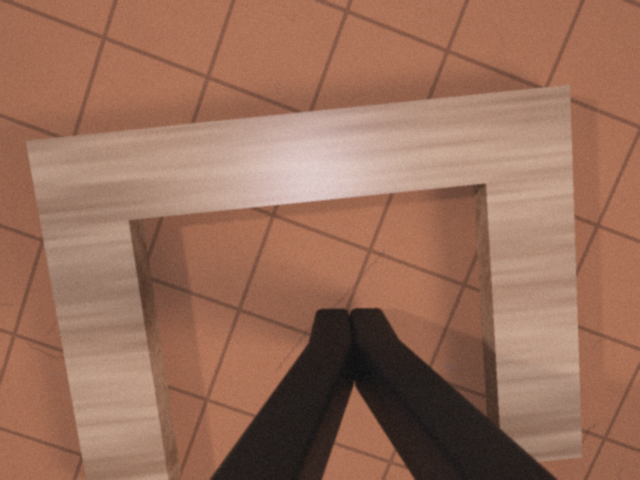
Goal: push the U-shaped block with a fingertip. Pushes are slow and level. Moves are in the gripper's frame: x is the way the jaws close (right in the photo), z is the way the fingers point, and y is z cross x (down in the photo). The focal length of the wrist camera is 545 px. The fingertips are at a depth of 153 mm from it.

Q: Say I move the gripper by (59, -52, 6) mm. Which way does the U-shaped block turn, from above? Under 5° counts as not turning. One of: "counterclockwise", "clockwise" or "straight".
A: counterclockwise

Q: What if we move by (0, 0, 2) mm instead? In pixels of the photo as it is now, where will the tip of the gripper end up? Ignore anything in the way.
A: (348, 330)
